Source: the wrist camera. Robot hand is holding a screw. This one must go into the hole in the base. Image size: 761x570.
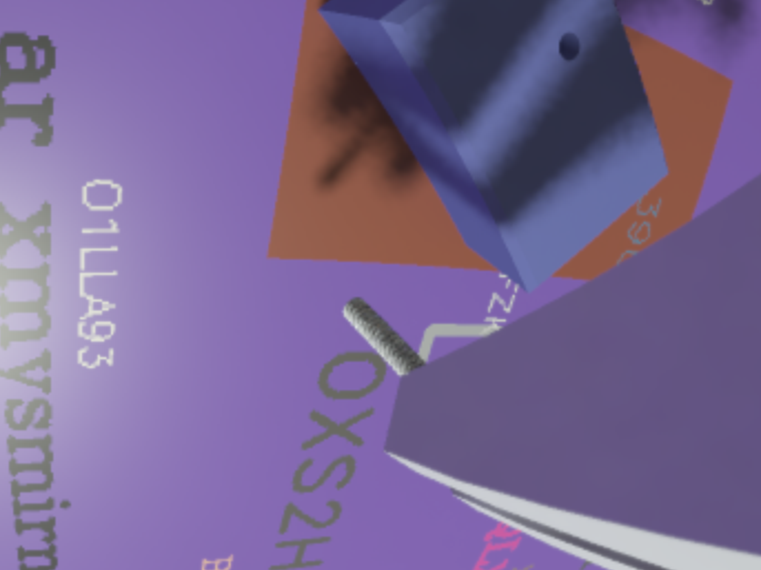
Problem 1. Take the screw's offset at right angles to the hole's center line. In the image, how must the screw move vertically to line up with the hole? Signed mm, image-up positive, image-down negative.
+39.6 mm
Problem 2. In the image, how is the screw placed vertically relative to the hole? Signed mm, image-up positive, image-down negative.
-39.6 mm
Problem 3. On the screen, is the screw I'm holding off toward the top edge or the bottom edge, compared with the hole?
bottom
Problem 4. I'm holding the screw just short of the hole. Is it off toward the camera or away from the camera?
It's off toward the camera.
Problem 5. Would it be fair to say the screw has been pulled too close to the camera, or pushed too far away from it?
pulled
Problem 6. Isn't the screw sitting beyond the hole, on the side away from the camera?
No
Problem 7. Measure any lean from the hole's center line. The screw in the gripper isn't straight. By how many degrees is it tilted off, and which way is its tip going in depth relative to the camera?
10.3°, tip toward the camera
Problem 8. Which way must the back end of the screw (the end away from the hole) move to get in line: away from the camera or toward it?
Toward it
